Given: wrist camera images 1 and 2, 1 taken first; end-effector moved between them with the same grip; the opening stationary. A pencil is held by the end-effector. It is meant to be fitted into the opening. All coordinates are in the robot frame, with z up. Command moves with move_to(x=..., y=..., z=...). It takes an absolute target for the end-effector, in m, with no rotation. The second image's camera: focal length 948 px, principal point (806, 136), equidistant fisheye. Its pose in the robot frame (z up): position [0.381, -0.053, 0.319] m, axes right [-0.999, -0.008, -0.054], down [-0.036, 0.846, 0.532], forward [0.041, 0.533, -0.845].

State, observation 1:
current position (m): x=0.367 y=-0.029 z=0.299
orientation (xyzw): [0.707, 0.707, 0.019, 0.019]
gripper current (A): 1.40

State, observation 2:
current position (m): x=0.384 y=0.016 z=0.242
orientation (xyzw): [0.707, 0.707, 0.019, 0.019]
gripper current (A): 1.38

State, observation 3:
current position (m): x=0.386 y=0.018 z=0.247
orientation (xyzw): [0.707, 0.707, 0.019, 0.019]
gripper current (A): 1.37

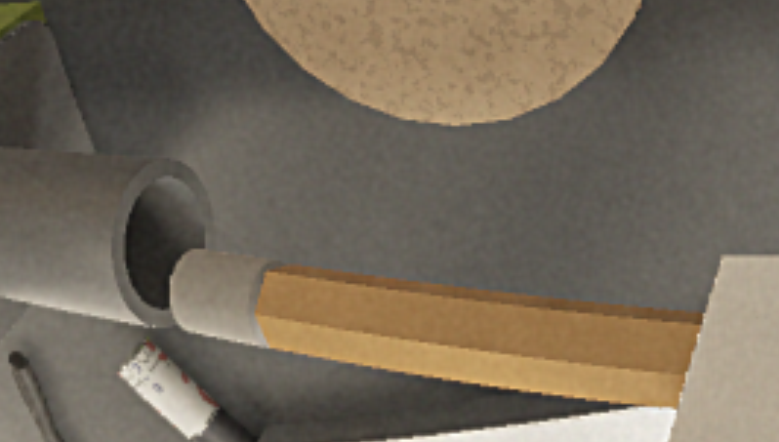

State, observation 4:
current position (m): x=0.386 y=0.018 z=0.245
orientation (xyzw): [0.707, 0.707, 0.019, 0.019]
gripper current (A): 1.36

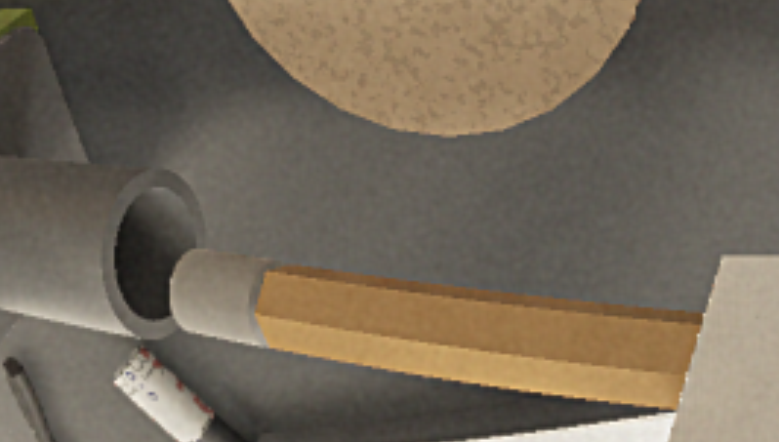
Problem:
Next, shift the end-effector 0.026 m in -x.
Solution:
move_to(x=0.360, y=0.018, z=0.245)
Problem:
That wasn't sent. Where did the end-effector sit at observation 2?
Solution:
x=0.384 y=0.016 z=0.242
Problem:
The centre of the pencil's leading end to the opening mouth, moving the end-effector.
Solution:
move_to(x=0.396, y=0.018, z=0.239)
